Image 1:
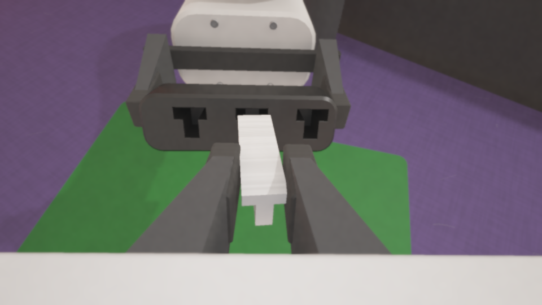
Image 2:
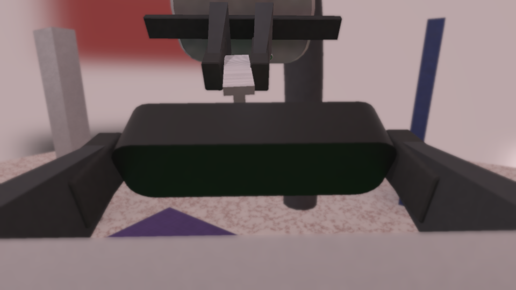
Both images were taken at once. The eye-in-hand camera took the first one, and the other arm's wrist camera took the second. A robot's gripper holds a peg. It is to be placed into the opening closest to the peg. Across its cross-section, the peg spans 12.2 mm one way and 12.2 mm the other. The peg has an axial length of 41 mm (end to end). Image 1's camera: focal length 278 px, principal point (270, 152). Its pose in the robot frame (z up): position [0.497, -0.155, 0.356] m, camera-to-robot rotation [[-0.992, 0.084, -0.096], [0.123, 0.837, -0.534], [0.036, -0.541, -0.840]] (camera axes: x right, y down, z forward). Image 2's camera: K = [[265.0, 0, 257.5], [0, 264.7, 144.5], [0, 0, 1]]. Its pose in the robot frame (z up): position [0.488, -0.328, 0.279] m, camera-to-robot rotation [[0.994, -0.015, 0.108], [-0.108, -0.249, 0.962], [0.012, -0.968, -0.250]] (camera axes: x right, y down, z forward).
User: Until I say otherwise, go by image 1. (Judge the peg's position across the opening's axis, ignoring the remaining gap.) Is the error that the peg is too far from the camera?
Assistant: No

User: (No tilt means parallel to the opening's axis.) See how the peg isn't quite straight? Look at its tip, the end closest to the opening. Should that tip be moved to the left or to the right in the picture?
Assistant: Right

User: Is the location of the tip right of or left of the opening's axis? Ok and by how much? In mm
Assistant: 0.9 mm right

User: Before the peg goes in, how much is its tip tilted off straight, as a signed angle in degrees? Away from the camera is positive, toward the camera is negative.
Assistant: -11°

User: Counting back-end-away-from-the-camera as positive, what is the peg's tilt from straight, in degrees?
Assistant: 11 degrees

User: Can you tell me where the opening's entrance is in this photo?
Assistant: (251, 123)

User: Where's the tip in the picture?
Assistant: (254, 129)

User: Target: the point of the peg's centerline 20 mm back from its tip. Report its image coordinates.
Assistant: (258, 161)

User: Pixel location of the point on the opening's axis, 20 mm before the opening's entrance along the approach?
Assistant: (251, 142)

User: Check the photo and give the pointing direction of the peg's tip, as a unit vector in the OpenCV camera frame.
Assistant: [-0.12, -0.60, 0.79]

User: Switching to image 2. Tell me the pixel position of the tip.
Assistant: (239, 100)

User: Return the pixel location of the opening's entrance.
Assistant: (241, 127)

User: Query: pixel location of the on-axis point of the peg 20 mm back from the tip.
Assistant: (238, 82)

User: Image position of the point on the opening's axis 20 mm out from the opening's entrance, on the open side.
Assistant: (242, 96)

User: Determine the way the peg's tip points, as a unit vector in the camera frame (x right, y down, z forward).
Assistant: [0.09, 0.57, -0.82]

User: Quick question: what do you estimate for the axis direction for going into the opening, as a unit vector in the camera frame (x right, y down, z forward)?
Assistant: [0.02, 0.72, -0.70]

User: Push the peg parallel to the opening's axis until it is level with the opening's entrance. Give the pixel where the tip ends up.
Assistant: (238, 122)

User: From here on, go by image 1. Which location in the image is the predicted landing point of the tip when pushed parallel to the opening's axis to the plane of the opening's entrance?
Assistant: (254, 118)

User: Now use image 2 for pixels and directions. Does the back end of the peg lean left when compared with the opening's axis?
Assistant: yes

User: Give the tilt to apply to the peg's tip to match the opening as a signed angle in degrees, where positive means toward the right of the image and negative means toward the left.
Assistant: -3°
